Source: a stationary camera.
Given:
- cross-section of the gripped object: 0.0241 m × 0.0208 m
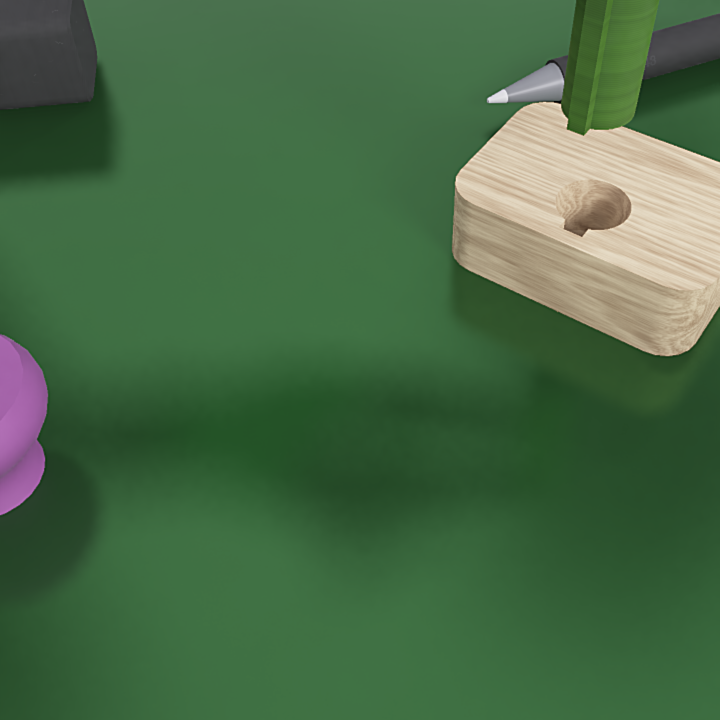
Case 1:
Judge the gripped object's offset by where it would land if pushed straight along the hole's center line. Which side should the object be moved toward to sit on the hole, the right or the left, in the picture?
right
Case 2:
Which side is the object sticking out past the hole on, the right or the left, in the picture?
left
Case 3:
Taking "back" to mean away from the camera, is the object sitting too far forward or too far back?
too far back
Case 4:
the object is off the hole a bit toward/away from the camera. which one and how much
away, 2.9 mm
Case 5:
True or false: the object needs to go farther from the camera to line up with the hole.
False
